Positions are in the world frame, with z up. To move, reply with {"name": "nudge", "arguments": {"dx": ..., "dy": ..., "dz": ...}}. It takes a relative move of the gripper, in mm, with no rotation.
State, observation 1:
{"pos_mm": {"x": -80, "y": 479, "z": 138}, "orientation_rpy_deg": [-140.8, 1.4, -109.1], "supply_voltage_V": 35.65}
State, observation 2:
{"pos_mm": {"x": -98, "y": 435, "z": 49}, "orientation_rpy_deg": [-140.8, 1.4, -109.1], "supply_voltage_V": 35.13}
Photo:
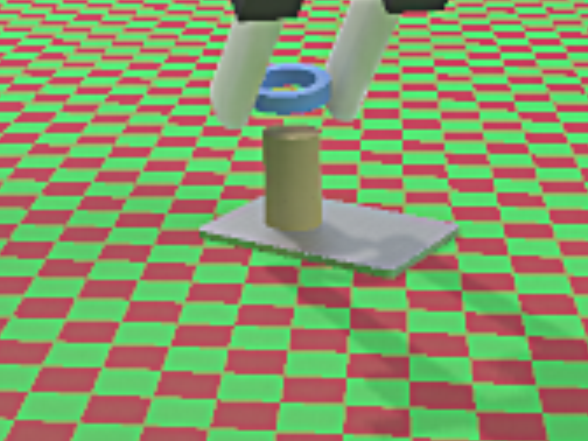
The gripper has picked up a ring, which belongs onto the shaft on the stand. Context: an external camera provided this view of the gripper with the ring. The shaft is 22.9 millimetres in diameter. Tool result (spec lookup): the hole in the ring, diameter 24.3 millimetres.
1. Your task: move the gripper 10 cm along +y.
{"name": "nudge", "arguments": {"dx": 0, "dy": 100, "dz": 0}}
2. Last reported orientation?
[-140.8, 1.4, -109.1]
